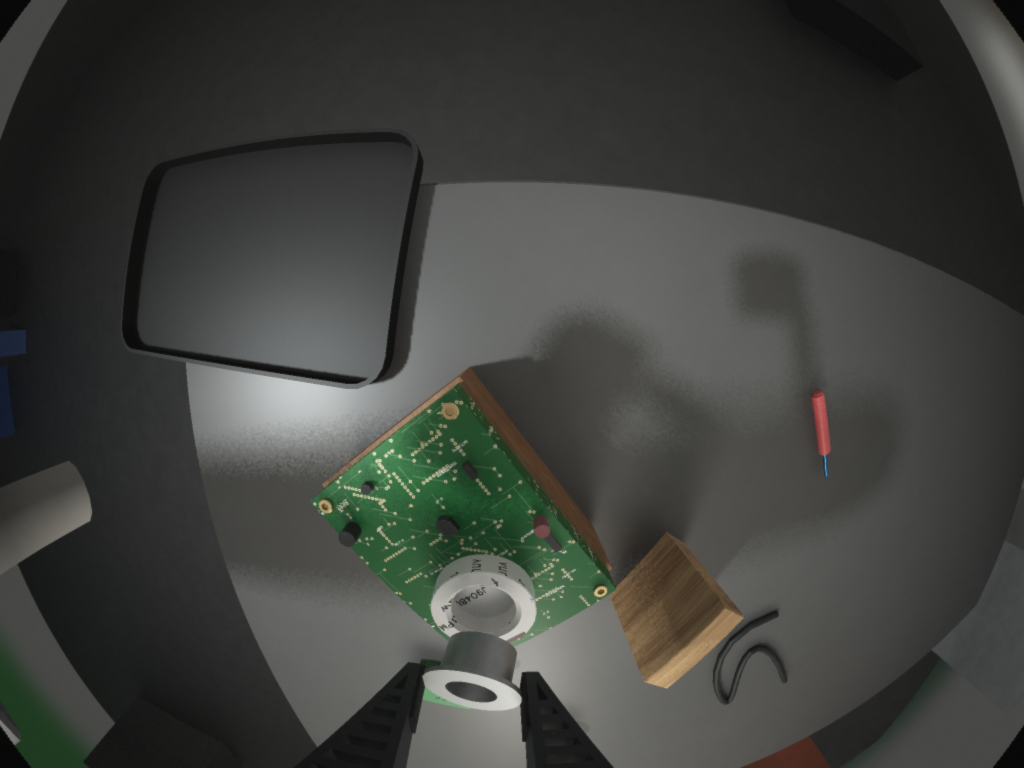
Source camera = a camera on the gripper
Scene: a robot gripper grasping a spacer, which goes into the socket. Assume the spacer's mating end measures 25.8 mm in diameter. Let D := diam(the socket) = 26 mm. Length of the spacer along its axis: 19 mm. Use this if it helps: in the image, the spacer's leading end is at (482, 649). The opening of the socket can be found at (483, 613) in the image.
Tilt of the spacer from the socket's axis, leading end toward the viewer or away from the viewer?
toward

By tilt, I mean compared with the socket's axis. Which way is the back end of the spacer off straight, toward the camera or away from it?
Away from the camera, by 14°.

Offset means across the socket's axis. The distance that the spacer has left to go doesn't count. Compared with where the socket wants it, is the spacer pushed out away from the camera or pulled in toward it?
Pushed out

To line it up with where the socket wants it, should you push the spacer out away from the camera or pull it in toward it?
Pull in

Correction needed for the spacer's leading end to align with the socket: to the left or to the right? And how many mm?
1 mm left

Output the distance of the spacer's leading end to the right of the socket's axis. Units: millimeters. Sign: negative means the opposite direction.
1
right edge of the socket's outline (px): (516, 614)
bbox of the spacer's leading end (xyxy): [449, 631, 517, 664]
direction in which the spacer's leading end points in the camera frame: [0.16, -0.35, 0.92]
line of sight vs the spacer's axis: 62°
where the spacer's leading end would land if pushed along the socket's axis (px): (484, 624)
